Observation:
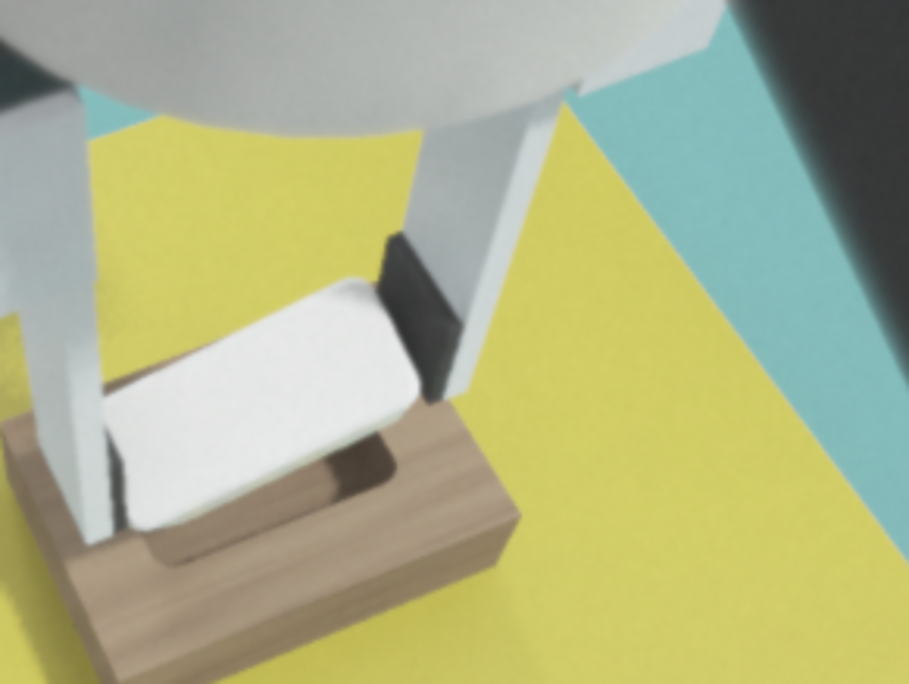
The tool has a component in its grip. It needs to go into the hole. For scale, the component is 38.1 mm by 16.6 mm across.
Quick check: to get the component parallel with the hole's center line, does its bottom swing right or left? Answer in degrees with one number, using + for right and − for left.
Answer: -3
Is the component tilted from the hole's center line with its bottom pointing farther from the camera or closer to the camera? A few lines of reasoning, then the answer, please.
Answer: Bottom at [263, 421]
30 mm back along its center line: [252, 410]
If it were straight, that would be at [282, 303]
The difference has a component of 94.8 px closer to the camera
At about 6.69 px/mm, that's 94.8 / 6.69 = 14.2 mm
Its top leans asin(14.2 / 30) = 28° that way, so its bottom points farther from the camera
So: Farther
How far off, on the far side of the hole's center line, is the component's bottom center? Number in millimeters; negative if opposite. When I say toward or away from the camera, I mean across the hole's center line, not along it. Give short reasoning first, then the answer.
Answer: Bottom at [263, 421], hole at [257, 473]
Gap along the axis ≈ 11.4 mm
Pushed straight in, it lands at [257, 459]
Its miss has a component of 14.4 px farther from the camera
Scale that way ≈ 5.81 px/mm
Offset = 14.4 / 5.81 = 2.5 mm
So: 2.5
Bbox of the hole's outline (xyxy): [109, 378, 405, 574]
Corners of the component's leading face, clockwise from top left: [127, 429], [356, 317], [403, 412], [172, 523]
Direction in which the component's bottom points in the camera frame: [0.16, -0.01, 0.99]
